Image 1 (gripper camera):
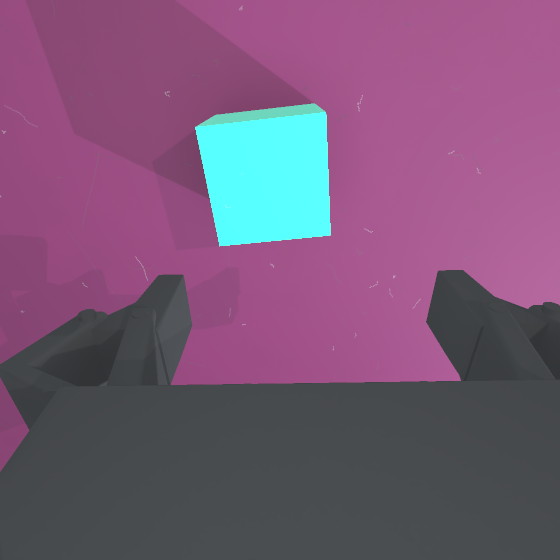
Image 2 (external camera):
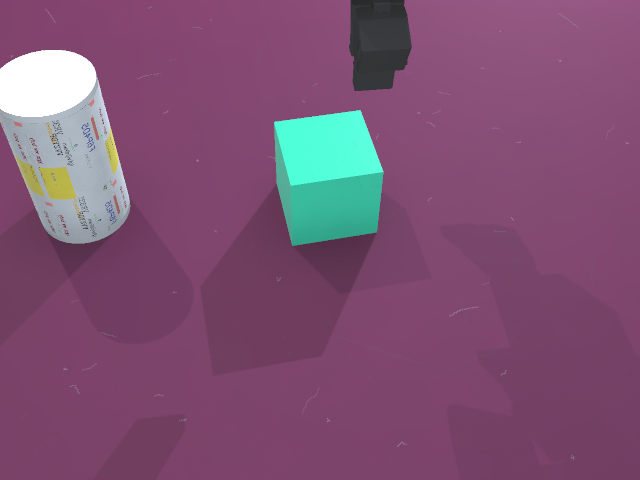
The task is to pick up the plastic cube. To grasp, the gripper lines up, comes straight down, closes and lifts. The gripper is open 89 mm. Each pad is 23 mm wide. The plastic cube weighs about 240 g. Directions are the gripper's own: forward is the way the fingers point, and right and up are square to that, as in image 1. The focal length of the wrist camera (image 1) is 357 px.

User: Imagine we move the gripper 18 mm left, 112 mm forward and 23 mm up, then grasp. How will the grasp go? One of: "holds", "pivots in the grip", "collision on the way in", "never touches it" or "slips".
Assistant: holds

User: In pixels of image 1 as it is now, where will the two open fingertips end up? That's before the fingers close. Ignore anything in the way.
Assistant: [193, 168] and [339, 165]

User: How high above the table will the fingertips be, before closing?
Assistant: 30 mm
